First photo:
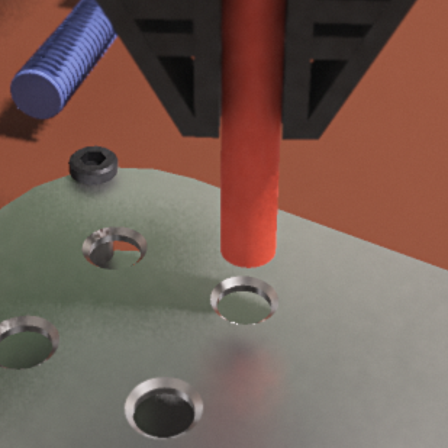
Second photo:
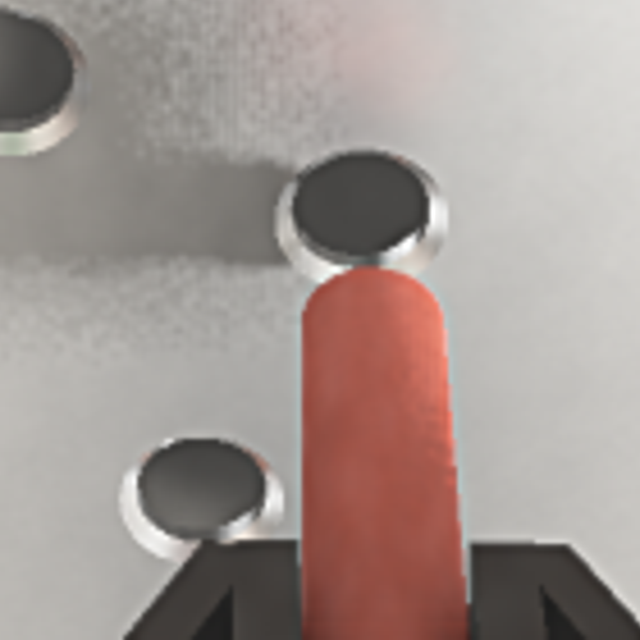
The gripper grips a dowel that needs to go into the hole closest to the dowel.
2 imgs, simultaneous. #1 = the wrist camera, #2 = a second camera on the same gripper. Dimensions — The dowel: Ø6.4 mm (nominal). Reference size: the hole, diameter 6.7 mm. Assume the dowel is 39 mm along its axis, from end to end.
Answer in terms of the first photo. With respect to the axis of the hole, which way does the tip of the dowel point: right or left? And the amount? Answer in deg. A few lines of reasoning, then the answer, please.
Tip at [248, 249]
30 mm back along its center line: [253, 17]
If it were straight, that would be at [263, 19]
The difference has a component of 10.7 px left
At about 10.03 px/mm, that's 10.7 / 10.03 = 1.1 mm
Its rear end leans asin(1.1 / 30) = 2° that way, so its tip points right
So: 2° right
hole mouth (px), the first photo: [244, 299]
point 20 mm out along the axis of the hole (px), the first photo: [253, 165]
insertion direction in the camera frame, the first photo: [-0.06, 0.84, 0.54]
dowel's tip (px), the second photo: [372, 326]
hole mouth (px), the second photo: [361, 221]
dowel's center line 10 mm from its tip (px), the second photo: [378, 478]
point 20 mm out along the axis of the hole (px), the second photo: [390, 518]
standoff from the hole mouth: 7.9 mm
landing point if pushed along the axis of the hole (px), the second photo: [361, 220]
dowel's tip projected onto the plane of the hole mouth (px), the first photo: [244, 299]
